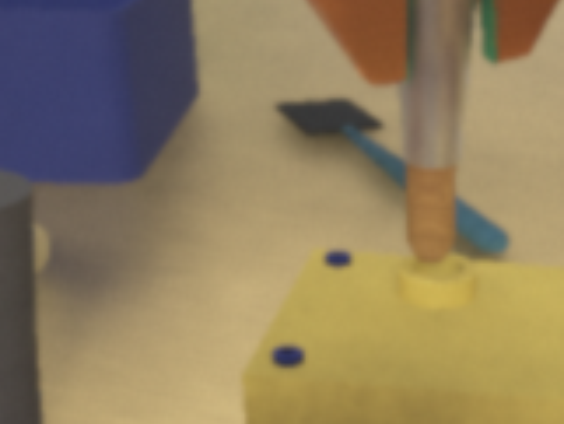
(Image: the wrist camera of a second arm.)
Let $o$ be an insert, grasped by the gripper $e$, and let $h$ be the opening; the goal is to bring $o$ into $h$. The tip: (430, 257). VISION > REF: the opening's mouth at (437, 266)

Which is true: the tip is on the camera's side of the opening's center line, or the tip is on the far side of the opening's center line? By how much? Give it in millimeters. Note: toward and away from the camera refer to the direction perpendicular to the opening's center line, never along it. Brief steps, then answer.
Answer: Tip at (430, 257), opening at (437, 266)
Gap along the axis ≈ 0.2 mm
Pushed straight in, it lands at (430, 258)
Its miss has a component of 7.5 px away from the camera
Scale that way ≈ 2.25 px/mm
Offset = 7.5 / 2.25 = 3.3 mm
So: Far side, 3.3 mm

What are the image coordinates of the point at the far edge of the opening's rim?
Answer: (438, 256)

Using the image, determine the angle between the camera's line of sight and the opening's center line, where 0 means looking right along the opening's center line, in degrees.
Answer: 68 degrees

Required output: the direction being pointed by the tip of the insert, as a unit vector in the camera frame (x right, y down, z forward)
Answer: [-0.04, 0.86, 0.51]
